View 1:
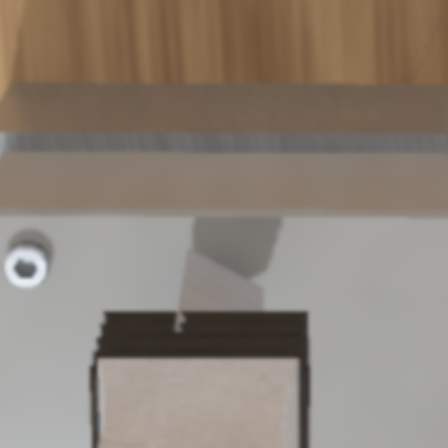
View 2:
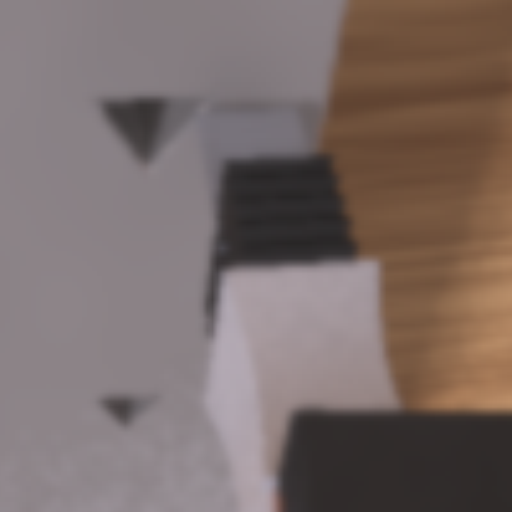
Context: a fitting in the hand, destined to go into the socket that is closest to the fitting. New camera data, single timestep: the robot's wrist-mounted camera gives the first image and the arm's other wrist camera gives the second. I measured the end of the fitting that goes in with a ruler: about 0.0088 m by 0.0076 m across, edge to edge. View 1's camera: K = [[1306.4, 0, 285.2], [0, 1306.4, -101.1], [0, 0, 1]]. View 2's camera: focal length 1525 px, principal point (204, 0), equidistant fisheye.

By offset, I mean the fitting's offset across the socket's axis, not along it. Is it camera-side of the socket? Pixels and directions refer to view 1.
Yes.
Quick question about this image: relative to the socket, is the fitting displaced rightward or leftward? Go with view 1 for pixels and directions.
It's displaced leftward.
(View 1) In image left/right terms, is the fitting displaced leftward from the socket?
Yes
